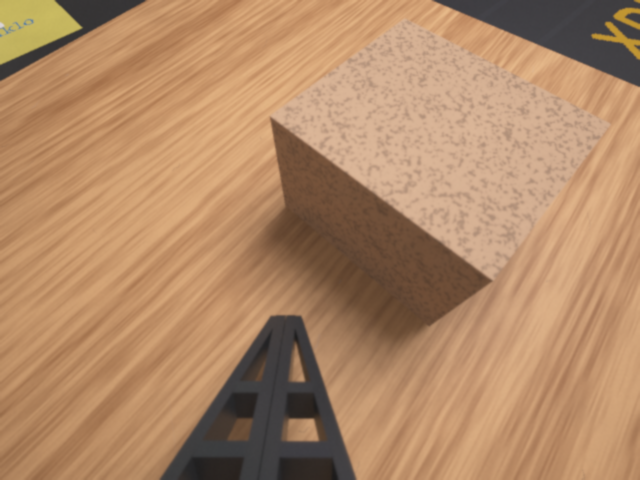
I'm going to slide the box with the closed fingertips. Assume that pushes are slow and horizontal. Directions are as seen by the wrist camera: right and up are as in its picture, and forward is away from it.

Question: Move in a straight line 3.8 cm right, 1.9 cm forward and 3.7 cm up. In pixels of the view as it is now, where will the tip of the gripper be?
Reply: [398, 201]

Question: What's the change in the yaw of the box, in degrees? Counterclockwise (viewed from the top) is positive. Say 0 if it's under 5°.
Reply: 0

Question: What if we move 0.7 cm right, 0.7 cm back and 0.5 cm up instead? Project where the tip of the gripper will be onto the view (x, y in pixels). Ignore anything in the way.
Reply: [308, 308]
